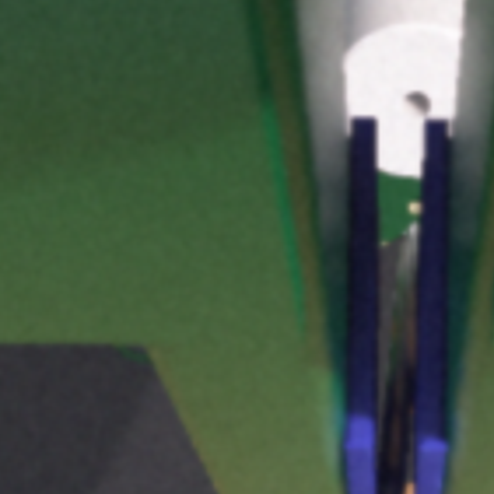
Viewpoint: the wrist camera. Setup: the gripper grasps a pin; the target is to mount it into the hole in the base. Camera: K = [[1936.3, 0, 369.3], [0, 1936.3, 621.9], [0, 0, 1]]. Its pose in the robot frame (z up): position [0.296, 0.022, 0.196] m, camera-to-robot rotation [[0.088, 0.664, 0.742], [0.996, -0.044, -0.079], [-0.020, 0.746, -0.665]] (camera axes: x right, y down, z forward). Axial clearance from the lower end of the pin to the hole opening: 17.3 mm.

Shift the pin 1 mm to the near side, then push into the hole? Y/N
No. Swing the pin's rear end 3 degrees right and 4 degrees to the near side, pivoting on its tip. Then make that move, and guide it straight in.
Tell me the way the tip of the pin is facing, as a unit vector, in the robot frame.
[-0.06, 0.06, -1.00]
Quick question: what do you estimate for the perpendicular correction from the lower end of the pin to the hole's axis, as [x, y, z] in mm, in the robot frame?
[-0.9, 0.1, 0.0]
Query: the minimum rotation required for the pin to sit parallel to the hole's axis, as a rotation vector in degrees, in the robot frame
[-3, -3, 0]
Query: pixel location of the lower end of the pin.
(415, 223)
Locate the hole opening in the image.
(416, 104)
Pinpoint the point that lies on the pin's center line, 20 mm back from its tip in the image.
(400, 382)
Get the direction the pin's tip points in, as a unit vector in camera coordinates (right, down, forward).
[0.07, -0.78, 0.62]
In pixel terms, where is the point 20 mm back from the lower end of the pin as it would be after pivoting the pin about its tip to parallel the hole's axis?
(413, 371)
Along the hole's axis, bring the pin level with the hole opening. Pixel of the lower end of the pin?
(415, 113)
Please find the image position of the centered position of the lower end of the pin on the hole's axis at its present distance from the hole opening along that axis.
(415, 215)
